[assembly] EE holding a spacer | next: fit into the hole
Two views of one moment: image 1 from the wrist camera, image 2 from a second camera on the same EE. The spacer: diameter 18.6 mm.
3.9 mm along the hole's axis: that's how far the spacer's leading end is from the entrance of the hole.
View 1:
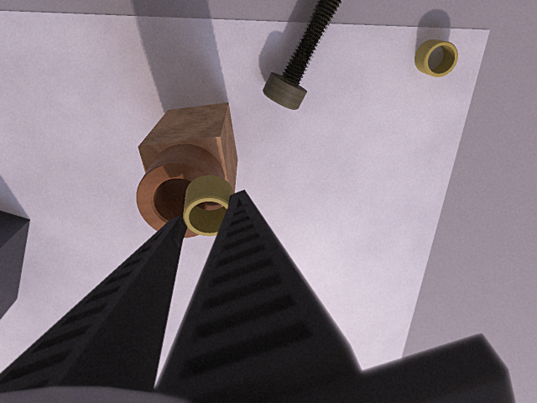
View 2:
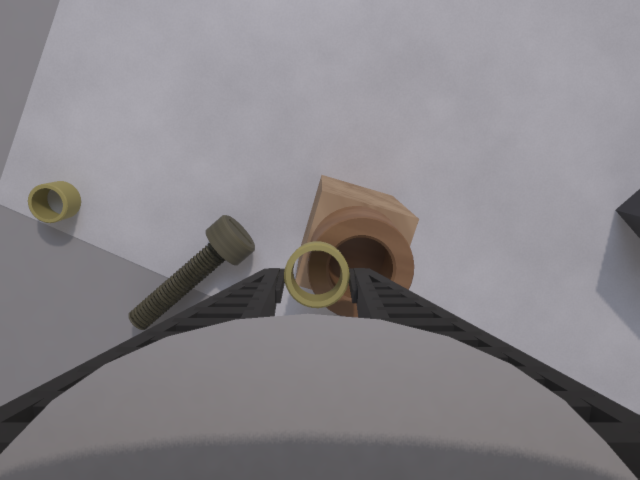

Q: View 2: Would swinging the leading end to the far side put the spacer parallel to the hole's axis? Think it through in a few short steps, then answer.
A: If it were straight, the spacer would be seen about 16° from end-on
It's seen about 6° from end-on
Its back end leans 16 - 6 = 10° to the near side, so its leading end points to the far side
Final answer: no

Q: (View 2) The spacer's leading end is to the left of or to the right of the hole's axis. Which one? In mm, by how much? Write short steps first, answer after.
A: Leading end at (317, 271), hole at (361, 269)
Gap along the axis ≈ 3.9 mm
Pushed straight in, it lands at (317, 267)
Its miss has a component of 43.3 px left
Scale that way ≈ 3.14 px/mm
Offset = 43.3 / 3.14 = 13.8 mm
Final answer: left, 13.8 mm

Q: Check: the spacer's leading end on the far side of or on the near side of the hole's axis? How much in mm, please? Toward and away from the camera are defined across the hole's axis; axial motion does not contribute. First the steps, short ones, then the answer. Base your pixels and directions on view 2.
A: View 2: leading end at (317, 271), hole at (361, 269)
View 1: leading end at (209, 195), hole at (179, 202)
Let g be the gap along the axis, d the offset away from view 2's camera, and s the offset to the right in view 2
s ≈ -13.8 mm
In view 2 it looks -3.4 mm out along the axis: 0.28 g + 0.95 d + 0.15 s = -3.4
In view 1 it looks -6.7 mm out along the axis: 0.48 g - 0.51 d + 0.71 s = -6.7
Solving: g = 3.8 mm, d = -2.5 mm
Final answer: near side, 2.5 mm
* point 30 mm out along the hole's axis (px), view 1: (163, 243)
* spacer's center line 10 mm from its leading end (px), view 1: (209, 210)
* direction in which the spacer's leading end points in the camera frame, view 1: [-0.11, -0.59, 0.80]
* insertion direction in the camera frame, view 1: [-0.04, -0.45, 0.89]
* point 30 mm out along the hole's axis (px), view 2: (370, 300)
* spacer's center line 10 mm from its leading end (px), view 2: (316, 274)
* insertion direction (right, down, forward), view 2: [0.00, -0.21, 0.98]
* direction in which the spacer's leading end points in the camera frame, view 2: [0.00, -0.04, 1.00]
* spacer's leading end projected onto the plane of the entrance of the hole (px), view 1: (210, 191)

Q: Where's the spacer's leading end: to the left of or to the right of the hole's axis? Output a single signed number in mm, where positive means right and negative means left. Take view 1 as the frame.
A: 10.7

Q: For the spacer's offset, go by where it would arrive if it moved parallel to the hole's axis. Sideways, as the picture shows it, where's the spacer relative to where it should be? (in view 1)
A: Too far right
